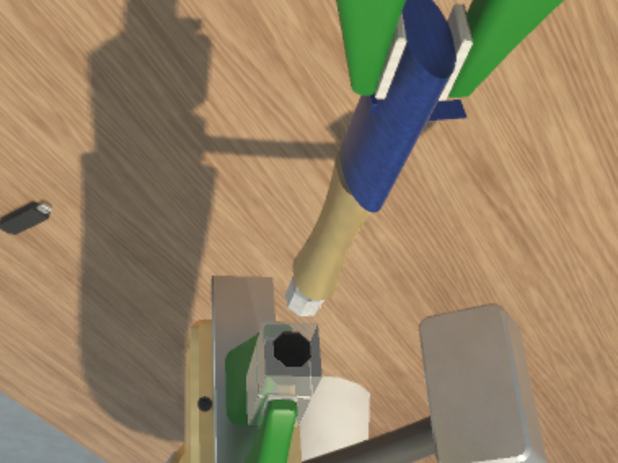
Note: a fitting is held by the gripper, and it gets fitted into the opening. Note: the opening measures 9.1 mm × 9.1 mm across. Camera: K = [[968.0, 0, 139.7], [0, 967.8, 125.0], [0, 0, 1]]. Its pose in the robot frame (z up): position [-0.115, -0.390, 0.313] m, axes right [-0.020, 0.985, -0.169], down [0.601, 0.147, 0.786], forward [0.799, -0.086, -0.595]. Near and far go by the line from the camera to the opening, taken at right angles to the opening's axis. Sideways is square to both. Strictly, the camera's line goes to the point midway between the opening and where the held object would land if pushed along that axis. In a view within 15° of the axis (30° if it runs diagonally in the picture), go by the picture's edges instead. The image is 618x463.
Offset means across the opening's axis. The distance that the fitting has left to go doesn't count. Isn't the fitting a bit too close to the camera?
No
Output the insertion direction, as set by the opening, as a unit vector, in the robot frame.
[1.00, 0.00, -0.06]
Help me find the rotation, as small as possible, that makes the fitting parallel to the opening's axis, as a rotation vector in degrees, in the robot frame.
[0, 0, 2]
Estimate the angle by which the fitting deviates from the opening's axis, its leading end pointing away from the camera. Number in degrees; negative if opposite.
-1
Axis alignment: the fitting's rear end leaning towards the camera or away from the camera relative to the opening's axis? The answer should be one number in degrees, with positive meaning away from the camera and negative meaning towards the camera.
1
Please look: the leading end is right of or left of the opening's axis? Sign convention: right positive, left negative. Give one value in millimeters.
-1.6
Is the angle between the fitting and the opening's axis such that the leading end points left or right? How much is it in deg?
Left, 2 deg
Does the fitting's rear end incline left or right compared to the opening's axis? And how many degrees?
Right, 2 deg
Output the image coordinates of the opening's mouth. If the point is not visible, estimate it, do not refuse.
(292, 348)
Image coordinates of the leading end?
(303, 300)
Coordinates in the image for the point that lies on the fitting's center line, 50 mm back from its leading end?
(353, 191)
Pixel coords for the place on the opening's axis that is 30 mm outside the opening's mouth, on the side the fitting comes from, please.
(311, 299)
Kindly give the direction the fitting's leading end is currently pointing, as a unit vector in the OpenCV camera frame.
[-0.05, 0.55, 0.83]
